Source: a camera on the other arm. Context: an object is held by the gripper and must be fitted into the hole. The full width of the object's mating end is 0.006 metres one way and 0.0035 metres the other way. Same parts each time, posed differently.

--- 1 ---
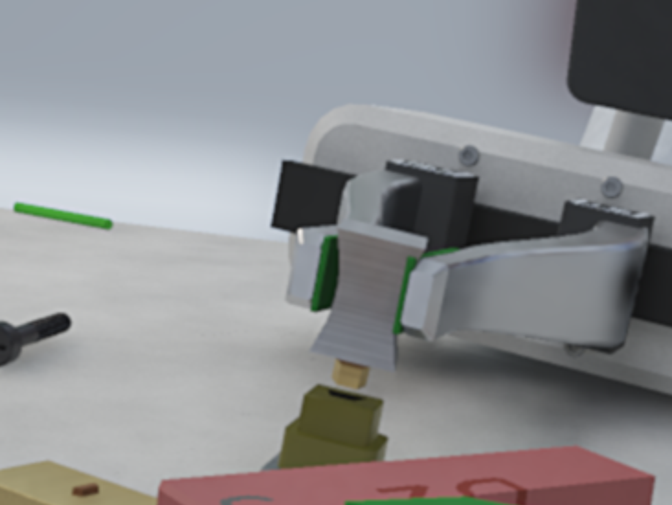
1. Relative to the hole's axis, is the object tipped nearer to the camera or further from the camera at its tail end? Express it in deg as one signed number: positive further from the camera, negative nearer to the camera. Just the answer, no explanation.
-1.4
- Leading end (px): (347, 385)
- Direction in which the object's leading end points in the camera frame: [-0.23, 0.94, 0.23]
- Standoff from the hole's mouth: 3 mm

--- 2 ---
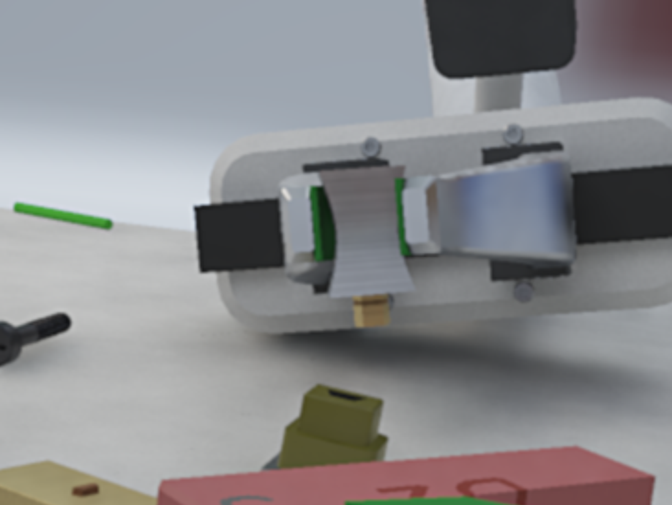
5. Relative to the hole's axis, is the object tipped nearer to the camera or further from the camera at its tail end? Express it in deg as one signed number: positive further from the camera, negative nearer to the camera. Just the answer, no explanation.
6.5
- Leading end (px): (373, 325)
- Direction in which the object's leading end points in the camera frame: [0.08, 0.99, 0.10]
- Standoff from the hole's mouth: 12 mm

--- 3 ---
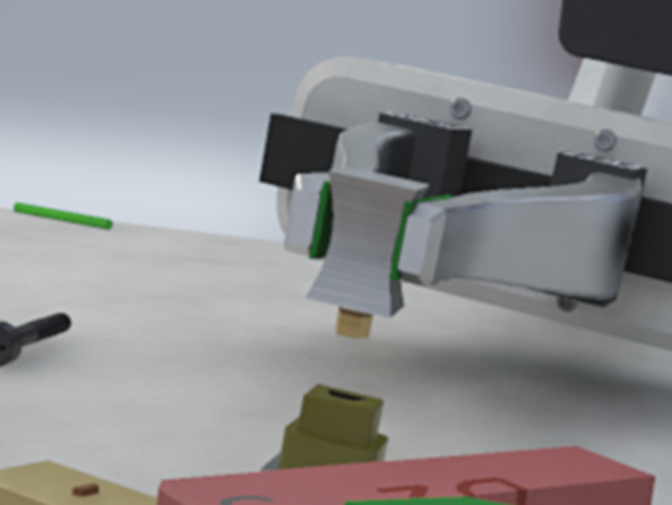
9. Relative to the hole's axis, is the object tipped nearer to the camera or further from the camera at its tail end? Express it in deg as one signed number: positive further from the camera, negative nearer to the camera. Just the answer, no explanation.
-1.1
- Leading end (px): (349, 335)
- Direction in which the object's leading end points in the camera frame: [-0.20, 0.95, 0.23]
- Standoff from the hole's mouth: 11 mm

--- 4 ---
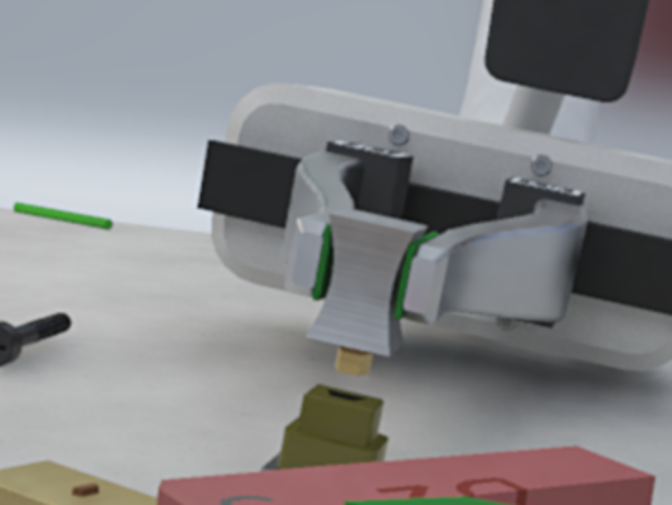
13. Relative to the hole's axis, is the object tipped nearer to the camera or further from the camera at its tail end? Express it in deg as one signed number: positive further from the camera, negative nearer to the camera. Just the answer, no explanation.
0.0
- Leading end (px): (349, 372)
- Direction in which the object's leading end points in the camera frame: [-0.20, 0.96, 0.21]
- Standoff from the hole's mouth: 4 mm

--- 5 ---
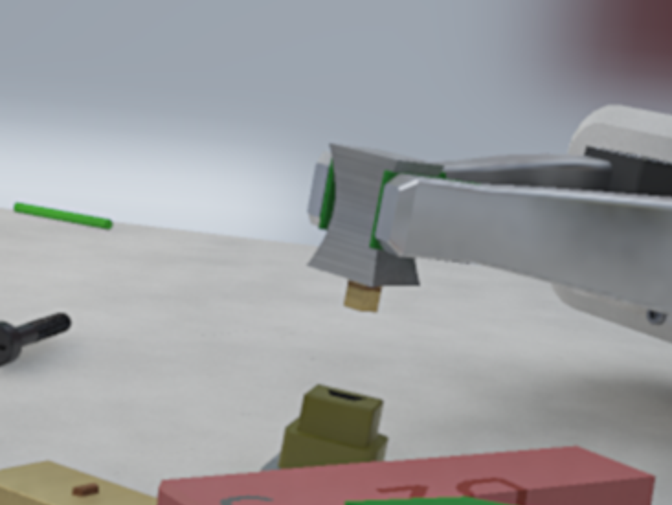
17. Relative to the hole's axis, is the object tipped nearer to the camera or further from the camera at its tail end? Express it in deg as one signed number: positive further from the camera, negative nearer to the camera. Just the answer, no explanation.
0.0
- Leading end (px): (357, 308)
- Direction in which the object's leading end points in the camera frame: [-0.20, 0.96, 0.21]
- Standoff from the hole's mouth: 15 mm

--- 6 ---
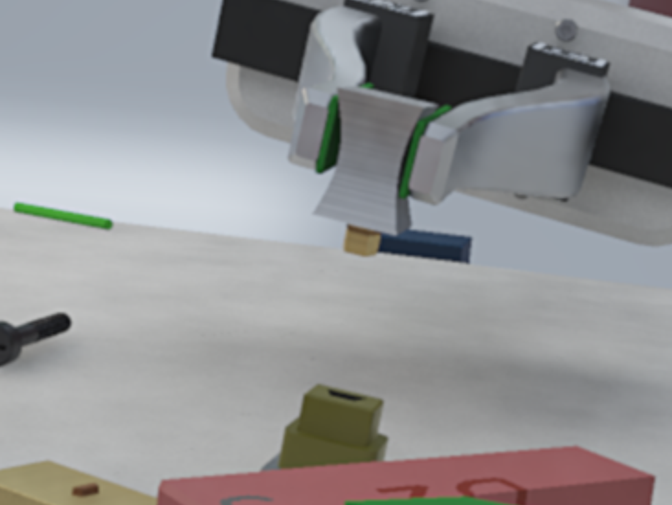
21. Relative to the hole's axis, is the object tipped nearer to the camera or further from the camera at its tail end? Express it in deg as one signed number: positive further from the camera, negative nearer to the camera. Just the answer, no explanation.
-2.7
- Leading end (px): (356, 253)
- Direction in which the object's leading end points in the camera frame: [-0.21, 0.94, 0.25]
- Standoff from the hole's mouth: 24 mm

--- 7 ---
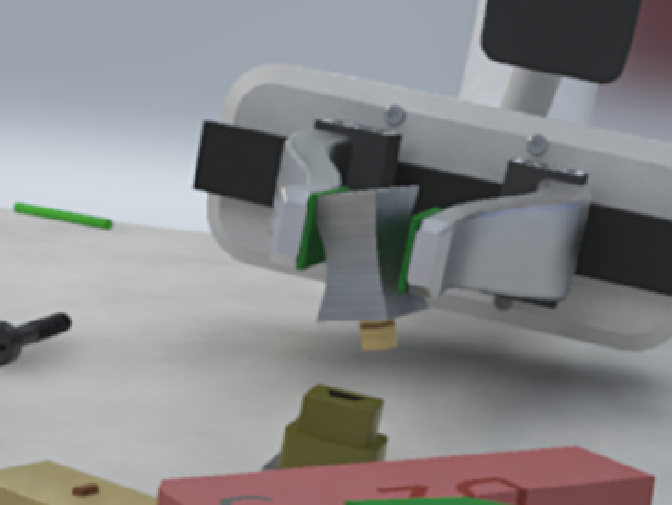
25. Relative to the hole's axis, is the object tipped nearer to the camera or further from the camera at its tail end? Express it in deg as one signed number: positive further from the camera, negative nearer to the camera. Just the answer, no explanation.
3.6
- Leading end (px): (376, 348)
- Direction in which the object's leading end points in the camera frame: [0.09, 0.98, 0.15]
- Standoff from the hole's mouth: 9 mm

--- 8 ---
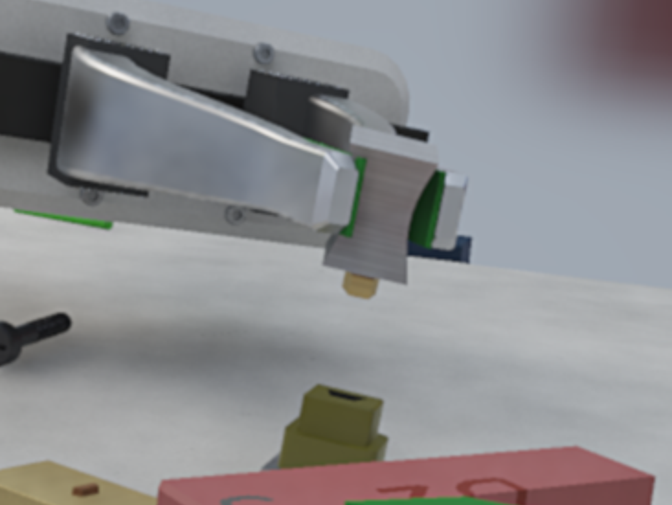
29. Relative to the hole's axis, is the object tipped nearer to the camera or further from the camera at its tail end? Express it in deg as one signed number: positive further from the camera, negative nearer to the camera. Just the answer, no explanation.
-9.3
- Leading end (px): (358, 294)
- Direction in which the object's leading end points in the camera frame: [-0.24, 0.90, 0.36]
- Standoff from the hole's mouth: 17 mm
